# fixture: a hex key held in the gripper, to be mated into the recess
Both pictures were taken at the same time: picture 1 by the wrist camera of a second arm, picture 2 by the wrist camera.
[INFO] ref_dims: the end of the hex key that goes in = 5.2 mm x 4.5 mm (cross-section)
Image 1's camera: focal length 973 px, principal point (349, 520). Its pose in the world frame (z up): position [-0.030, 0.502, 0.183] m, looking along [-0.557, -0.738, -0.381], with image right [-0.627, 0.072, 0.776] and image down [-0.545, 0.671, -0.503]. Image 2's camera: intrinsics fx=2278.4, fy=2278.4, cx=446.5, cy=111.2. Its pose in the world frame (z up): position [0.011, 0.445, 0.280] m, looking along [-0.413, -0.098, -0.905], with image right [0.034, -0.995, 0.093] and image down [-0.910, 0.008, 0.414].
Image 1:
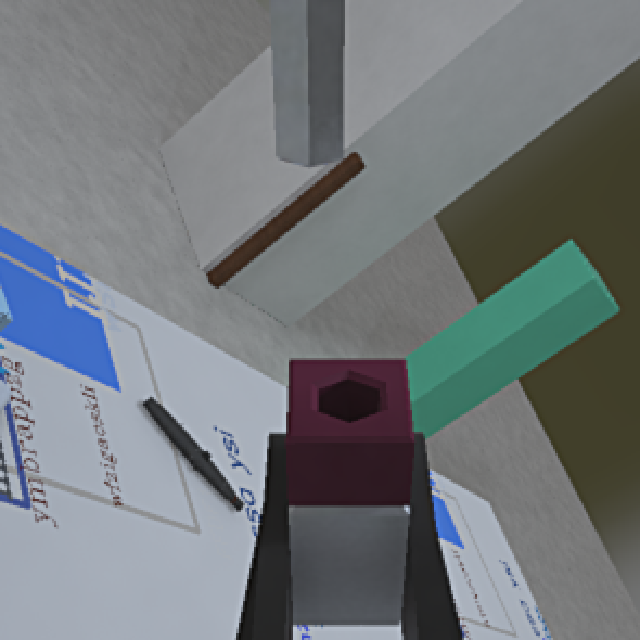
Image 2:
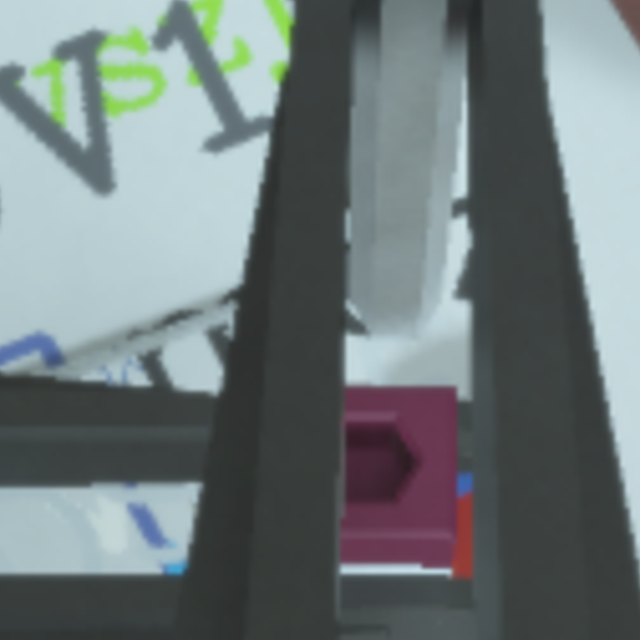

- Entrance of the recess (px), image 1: (349, 395)
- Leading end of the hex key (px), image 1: (310, 153)
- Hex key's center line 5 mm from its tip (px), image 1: (308, 77)
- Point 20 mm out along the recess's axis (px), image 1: (353, 158)
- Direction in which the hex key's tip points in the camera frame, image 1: [-0.01, 0.71, 0.70]
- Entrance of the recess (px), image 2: (369, 458)
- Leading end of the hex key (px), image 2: (395, 302)
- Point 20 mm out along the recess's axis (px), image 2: (372, 350)
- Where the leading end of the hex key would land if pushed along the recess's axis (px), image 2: (389, 414)
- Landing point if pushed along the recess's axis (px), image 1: (313, 386)
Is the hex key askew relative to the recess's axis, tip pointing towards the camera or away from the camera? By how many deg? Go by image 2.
0 degrees
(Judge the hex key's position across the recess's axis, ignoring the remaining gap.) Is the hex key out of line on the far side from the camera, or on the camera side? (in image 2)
On the far side from the camera, 3.0 mm.
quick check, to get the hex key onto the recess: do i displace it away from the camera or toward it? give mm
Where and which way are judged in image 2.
toward the camera, 3.0 mm
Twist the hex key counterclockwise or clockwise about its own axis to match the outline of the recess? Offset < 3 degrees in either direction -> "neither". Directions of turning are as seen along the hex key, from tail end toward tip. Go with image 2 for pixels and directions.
neither
